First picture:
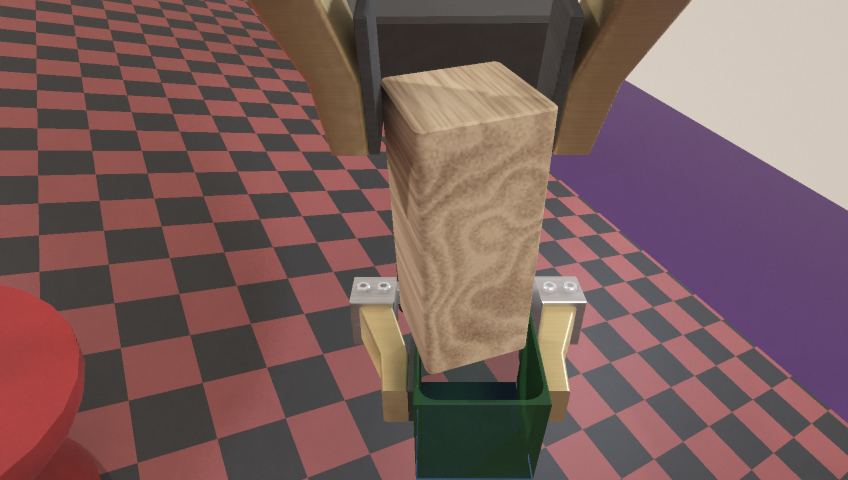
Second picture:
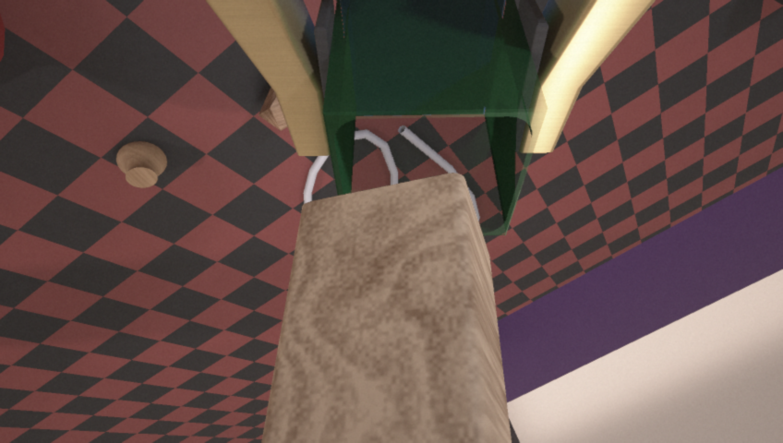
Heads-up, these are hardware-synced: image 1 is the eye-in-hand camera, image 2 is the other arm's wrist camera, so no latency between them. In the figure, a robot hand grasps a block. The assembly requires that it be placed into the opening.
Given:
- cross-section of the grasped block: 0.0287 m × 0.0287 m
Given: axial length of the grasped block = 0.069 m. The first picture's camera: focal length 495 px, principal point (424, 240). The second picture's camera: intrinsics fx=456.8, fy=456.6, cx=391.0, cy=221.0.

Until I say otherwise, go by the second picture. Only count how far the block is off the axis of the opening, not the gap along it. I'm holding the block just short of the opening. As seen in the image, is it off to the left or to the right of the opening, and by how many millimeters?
To the left, 6 mm
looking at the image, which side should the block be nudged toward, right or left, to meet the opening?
right
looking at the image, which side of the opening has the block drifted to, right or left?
left
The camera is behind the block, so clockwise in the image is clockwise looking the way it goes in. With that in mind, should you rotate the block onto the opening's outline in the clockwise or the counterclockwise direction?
Rotate it in the clockwise direction.
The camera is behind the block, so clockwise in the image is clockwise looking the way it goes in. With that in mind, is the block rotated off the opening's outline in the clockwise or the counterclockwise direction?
It's rotated off in the counterclockwise direction.
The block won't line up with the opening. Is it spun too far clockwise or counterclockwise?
It's spun 18° too far counterclockwise.
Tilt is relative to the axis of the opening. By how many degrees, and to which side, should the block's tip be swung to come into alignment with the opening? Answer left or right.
2 degrees, left
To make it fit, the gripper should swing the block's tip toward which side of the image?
Left
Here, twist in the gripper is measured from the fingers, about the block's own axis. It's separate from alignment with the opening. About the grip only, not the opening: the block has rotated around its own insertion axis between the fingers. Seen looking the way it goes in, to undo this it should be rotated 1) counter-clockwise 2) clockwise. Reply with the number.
2
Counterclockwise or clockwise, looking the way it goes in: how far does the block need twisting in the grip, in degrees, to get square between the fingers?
clockwise, 18 degrees
